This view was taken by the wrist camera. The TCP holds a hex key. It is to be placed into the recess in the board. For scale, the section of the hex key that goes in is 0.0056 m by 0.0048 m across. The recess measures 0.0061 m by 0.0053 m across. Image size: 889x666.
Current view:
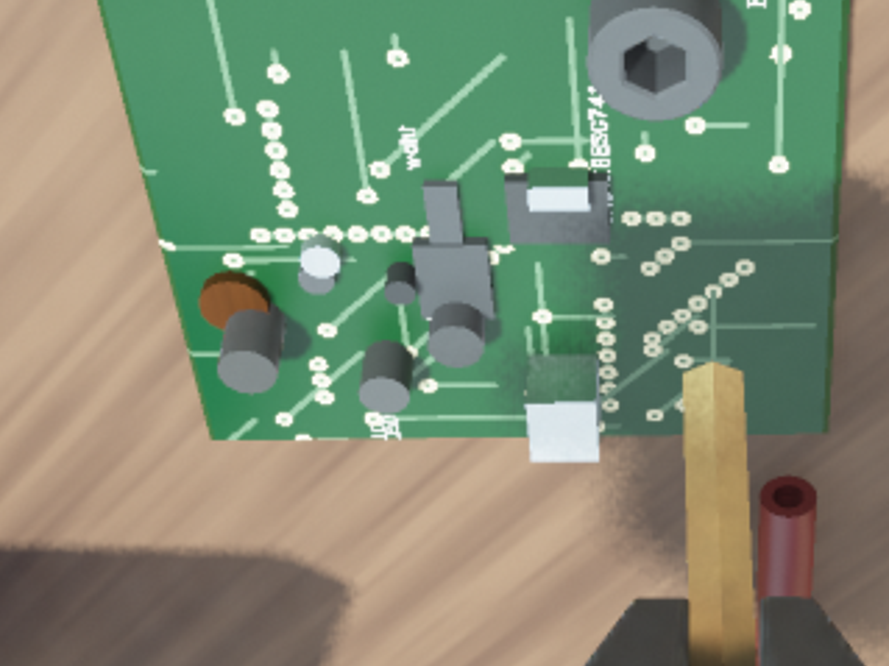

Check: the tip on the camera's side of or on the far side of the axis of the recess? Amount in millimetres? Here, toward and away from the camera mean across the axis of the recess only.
far side, 7.8 mm
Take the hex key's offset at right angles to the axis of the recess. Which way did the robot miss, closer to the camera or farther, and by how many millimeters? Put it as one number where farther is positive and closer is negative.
+7.8 mm
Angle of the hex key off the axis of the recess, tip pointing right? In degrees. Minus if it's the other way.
-1
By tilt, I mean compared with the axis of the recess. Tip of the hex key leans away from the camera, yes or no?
No
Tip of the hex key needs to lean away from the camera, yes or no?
Yes
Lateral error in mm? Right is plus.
4.8 mm
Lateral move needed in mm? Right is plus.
-4.8 mm
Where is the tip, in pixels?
(712, 380)
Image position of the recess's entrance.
(654, 68)
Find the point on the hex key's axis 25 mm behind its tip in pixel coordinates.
(722, 639)
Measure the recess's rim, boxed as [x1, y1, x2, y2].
[624, 40, 685, 95]
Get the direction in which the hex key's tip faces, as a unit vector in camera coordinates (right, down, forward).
[-0.03, -0.82, 0.57]
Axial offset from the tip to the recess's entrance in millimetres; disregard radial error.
31.2 mm
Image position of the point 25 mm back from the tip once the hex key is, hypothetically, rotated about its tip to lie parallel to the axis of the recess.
(716, 617)
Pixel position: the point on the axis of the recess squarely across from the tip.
(651, 308)
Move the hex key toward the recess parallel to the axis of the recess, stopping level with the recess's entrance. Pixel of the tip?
(709, 140)
